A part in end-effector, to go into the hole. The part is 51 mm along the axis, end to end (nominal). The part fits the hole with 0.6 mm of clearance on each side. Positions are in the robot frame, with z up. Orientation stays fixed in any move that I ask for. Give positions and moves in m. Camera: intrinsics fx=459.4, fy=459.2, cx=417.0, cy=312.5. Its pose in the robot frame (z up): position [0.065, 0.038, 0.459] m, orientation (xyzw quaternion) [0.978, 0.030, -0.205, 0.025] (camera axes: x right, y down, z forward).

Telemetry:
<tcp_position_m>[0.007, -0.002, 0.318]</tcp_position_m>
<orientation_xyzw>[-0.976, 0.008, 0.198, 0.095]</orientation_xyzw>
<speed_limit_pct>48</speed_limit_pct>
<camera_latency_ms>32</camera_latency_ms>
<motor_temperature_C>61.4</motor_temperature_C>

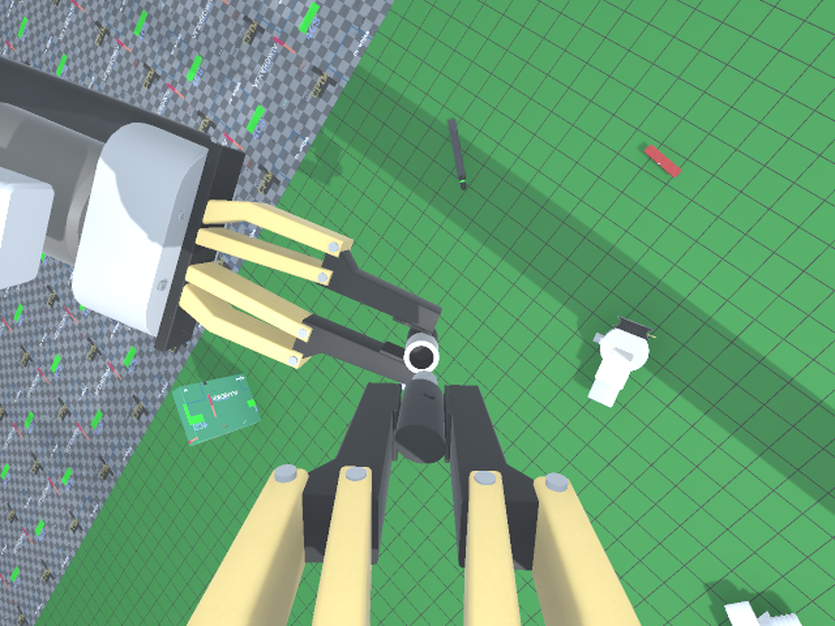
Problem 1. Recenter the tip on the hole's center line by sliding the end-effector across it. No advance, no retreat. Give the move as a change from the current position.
[-0.002, 0.000, 0.001]

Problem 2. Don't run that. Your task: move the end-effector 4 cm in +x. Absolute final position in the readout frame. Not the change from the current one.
[0.047, -0.002, 0.318]
